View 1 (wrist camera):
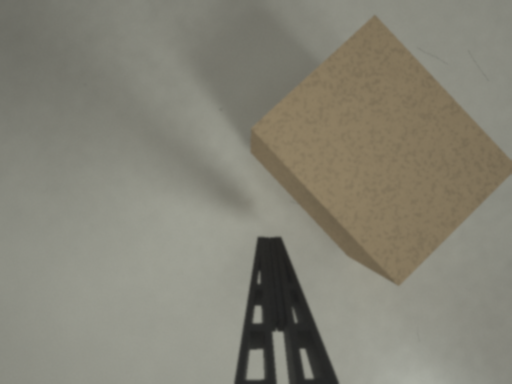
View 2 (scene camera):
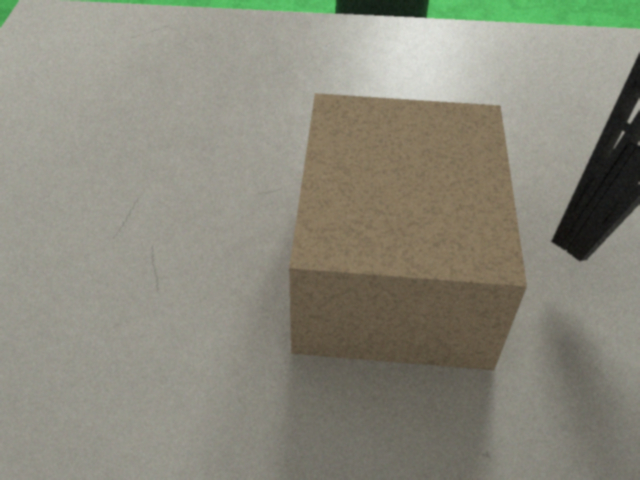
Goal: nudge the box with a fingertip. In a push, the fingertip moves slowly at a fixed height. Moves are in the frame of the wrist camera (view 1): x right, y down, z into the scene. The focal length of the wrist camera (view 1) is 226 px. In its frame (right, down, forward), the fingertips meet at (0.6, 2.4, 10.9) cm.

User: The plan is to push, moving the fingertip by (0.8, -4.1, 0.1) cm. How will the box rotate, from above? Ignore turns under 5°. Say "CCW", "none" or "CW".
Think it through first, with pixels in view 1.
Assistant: The push goes from (269, 242) to (285, 157).
In view 1, it goes mostly up.
The center of mass is at (358, 158). Projected to the push's height, it's at (351, 161).
The push's line passes left of the center of mass.
Pushing up, left of the center of mass, turns it clockwise.
Answer: CW

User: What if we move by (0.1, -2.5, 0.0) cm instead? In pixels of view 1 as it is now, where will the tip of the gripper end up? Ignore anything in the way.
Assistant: (270, 190)

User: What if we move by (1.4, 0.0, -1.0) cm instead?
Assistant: (301, 246)

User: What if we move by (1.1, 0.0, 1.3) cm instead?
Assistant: (288, 237)

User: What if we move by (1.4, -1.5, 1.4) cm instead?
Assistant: (293, 209)

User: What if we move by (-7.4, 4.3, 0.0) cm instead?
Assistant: (115, 330)
